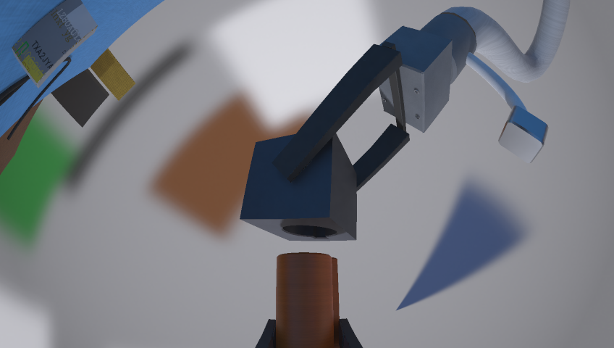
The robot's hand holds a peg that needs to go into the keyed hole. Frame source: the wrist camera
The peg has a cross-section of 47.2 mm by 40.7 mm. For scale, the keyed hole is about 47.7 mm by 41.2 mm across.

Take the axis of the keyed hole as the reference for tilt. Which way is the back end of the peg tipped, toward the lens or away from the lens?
Toward the lens
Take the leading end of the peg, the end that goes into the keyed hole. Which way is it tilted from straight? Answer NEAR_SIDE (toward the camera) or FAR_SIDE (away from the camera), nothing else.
FAR_SIDE
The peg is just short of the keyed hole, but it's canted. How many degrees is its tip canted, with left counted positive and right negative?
+5°
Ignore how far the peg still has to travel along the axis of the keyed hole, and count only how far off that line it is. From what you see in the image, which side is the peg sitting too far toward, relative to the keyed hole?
The left
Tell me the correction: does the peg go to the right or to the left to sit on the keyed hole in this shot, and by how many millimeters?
To the right, 2.7 millimeters
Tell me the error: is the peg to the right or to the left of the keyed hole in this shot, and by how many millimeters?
To the left, 2.7 millimeters
